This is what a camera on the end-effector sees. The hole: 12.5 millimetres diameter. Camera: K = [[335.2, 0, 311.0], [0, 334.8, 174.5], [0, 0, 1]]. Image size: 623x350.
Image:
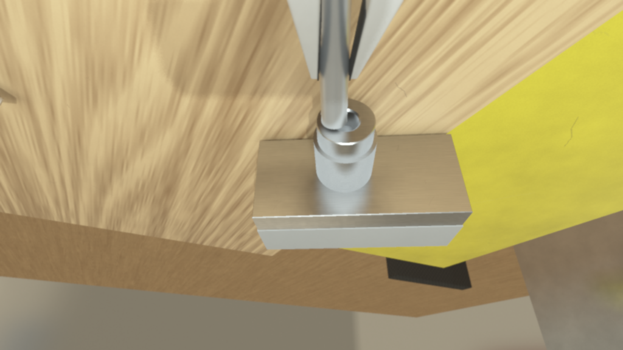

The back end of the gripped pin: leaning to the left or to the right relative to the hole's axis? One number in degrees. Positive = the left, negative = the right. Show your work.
Leading end at (334, 120)
50 mm back along its center line: (334, 14)
If it were straight, that would be at (333, 23)
The difference has a component of 0.1 px to the left
At about 2.9 px/mm, that's 0.1 / 2.9 = 0.0 mm
Its back end leans asin(0.0 / 50) = 0° that way
=> 0
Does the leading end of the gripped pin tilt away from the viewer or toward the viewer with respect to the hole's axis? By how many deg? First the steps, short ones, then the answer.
If it were straight, the gripped pin would be seen about 41° from end-on
It's seen about 47° from end-on
Its back end leans 47 - 41 = 6° away from the viewer, so its leading end points toward the viewer
=> Toward, 6°
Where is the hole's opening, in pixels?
(345, 120)
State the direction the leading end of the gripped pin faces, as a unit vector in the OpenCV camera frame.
[0.05, 0.62, 0.78]
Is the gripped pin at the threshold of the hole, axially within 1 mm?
Yes
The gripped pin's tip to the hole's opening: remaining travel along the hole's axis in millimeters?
0.9 mm
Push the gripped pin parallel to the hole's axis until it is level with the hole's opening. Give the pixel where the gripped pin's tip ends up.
(334, 121)
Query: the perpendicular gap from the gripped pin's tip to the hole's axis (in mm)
5.5 mm
